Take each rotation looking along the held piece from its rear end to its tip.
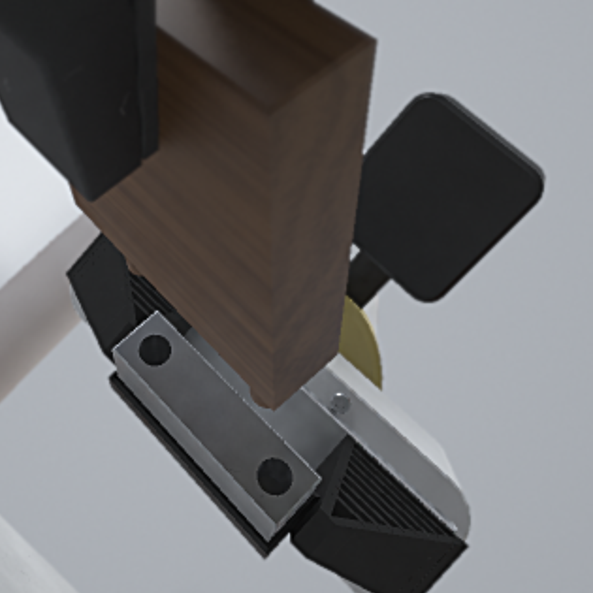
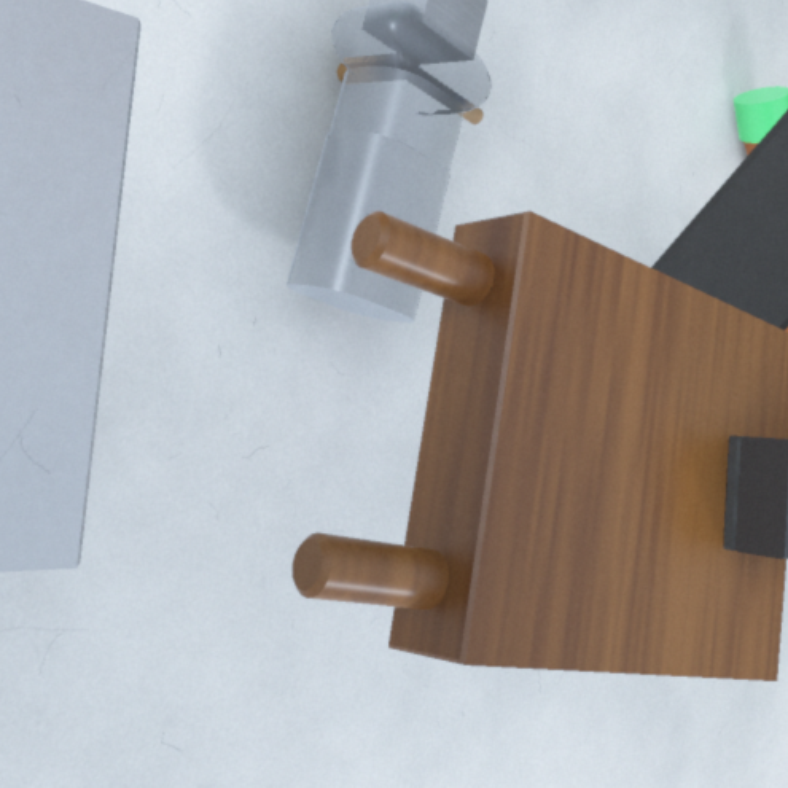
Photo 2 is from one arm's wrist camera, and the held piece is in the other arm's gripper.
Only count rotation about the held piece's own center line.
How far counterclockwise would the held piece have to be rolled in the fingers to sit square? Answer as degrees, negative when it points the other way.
3
